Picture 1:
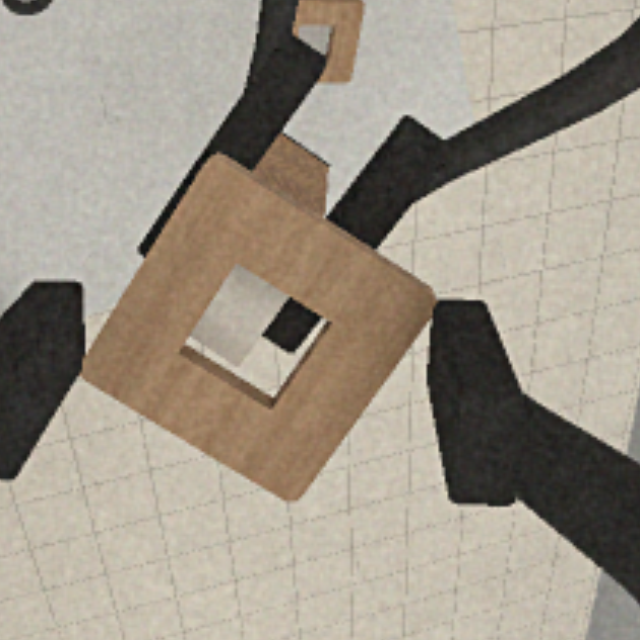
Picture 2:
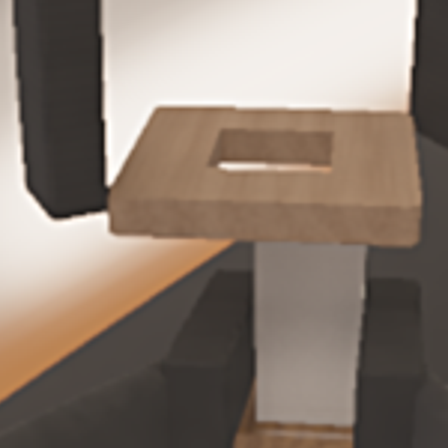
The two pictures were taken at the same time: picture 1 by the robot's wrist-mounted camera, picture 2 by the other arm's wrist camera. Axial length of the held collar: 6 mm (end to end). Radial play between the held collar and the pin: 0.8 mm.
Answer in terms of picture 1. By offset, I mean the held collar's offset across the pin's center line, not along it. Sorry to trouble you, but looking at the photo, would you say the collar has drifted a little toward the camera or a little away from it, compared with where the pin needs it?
away
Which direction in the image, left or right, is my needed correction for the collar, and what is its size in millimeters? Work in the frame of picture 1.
Left, 5.9 mm
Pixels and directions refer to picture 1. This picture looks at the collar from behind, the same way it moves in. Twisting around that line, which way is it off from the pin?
Counterclockwise.
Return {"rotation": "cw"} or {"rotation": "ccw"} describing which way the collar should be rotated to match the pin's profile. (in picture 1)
{"rotation": "cw"}
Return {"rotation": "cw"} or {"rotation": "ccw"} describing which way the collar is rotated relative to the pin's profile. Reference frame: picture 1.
{"rotation": "ccw"}
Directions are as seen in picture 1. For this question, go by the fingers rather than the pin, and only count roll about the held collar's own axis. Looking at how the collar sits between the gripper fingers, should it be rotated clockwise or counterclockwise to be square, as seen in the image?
Counterclockwise
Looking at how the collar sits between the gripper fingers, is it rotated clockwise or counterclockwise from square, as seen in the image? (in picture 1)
Clockwise
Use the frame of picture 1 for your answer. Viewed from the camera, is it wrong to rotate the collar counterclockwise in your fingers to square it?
No
